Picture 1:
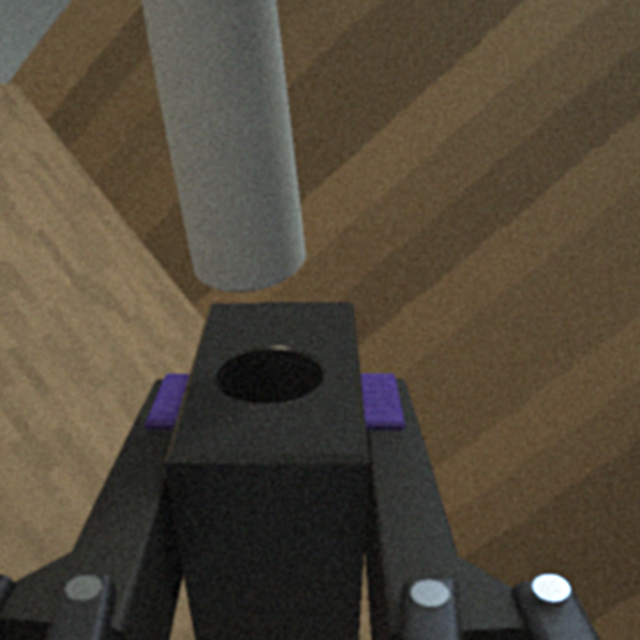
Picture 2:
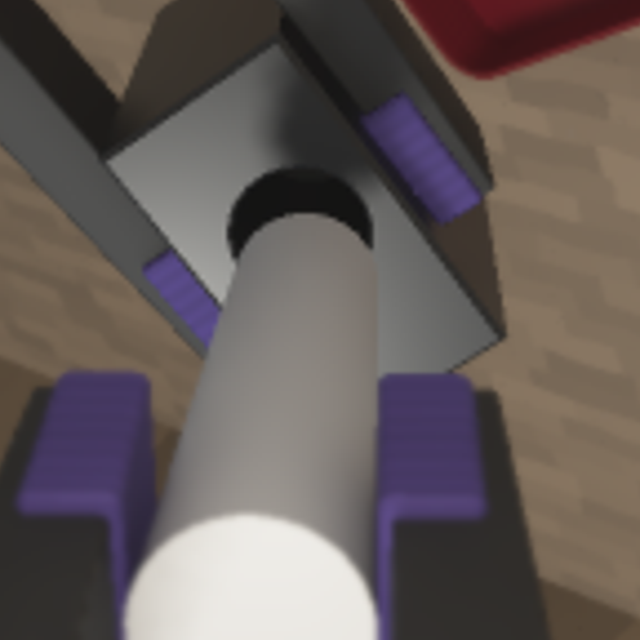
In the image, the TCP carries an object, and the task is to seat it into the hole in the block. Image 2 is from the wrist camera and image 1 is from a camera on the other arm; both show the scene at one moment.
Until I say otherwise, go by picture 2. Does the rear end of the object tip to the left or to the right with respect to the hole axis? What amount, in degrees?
1 degree left
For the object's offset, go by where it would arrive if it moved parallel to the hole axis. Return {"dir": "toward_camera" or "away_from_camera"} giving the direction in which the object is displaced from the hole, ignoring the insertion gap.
{"dir": "toward_camera"}
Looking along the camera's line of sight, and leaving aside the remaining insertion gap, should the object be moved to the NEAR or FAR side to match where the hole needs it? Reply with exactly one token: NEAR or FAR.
FAR
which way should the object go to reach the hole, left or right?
left
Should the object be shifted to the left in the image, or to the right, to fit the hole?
It should be shifted to the left.
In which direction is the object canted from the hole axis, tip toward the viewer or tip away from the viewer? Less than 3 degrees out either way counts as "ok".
Away
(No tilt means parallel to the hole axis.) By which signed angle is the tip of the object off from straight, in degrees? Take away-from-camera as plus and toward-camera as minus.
+9°
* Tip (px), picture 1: (250, 265)
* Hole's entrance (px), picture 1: (268, 372)
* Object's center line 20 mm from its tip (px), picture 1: (231, 147)
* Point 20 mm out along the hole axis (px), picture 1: (264, 264)
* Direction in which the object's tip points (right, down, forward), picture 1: [0.09, 0.77, 0.63]
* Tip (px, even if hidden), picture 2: (306, 282)
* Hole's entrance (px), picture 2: (300, 234)
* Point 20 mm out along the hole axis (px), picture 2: (294, 295)
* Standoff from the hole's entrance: 20.1 mm
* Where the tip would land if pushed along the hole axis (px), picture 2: (310, 221)
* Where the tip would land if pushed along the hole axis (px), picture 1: (255, 374)
